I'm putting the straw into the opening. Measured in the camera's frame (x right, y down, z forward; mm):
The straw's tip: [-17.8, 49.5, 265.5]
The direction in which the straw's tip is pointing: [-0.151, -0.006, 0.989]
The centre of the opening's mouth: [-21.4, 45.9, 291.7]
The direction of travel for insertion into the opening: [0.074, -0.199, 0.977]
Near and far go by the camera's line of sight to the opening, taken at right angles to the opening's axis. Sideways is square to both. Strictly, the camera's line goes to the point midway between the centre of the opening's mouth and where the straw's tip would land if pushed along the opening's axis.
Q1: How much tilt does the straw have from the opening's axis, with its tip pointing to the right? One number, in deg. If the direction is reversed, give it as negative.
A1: -8
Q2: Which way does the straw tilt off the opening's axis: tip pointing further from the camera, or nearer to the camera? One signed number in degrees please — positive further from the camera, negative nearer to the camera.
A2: 15
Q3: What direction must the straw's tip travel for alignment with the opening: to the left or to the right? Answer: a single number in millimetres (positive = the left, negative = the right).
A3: 4.6
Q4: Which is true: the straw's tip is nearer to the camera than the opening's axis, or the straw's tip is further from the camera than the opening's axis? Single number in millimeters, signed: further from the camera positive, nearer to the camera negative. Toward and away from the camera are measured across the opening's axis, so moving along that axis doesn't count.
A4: -3.6
